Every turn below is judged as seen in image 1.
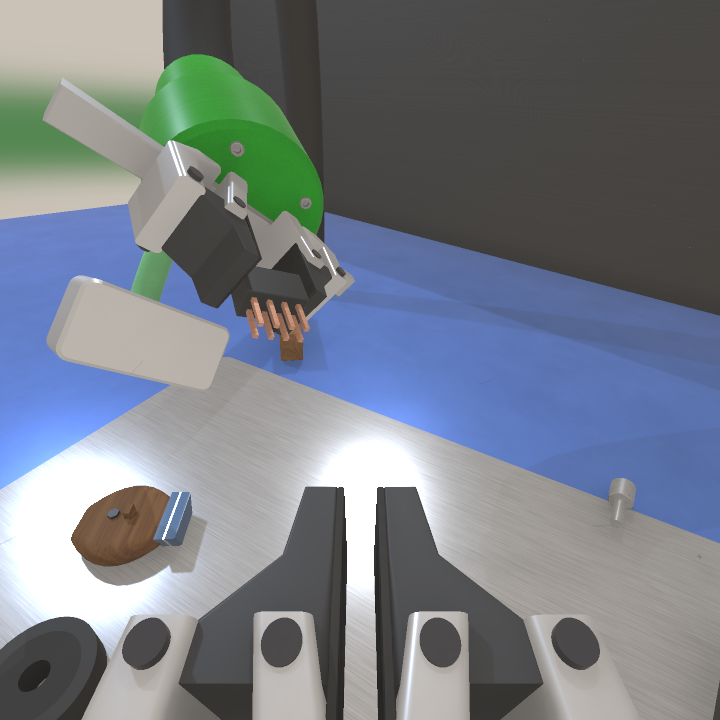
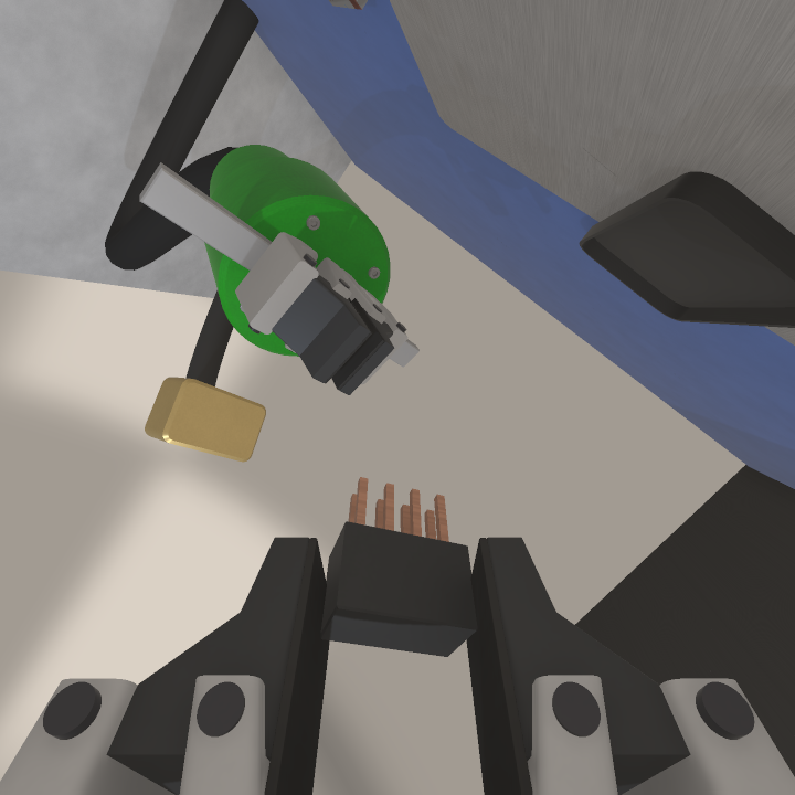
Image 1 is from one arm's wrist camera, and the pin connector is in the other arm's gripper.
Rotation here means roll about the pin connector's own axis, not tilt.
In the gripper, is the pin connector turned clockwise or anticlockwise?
anticlockwise

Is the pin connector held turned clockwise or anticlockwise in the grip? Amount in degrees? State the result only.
anticlockwise, 19°
